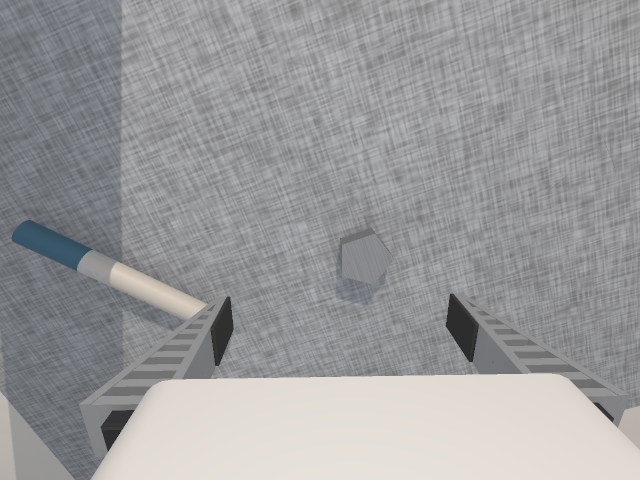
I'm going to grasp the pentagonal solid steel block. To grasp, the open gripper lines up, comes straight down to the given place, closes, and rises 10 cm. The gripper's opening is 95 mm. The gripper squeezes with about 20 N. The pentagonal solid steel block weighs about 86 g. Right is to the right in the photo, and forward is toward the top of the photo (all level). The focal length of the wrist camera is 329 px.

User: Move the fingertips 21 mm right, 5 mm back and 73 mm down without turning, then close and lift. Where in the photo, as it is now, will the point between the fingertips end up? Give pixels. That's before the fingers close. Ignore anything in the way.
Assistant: [363, 258]

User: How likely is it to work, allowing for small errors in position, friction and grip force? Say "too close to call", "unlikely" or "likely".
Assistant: likely
